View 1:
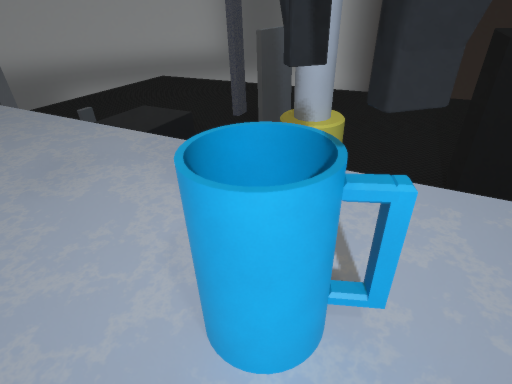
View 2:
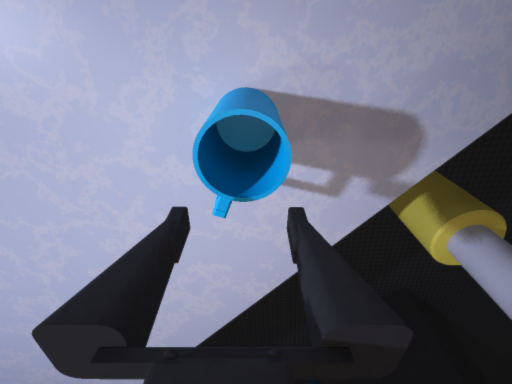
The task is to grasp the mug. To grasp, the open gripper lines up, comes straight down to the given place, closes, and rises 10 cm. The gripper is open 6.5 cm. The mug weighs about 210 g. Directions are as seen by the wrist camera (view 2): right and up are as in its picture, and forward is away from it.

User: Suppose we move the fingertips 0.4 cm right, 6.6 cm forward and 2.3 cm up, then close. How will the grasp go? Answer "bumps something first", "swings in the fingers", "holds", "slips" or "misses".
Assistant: holds

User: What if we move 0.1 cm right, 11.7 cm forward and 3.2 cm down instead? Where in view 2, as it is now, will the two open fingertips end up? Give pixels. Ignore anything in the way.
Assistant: (217, 235) and (275, 235)

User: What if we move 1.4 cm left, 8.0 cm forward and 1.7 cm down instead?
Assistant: (197, 227) and (263, 227)

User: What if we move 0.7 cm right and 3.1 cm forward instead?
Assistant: (208, 214) and (290, 214)

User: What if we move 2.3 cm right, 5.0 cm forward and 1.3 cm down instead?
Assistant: (230, 226) and (306, 227)
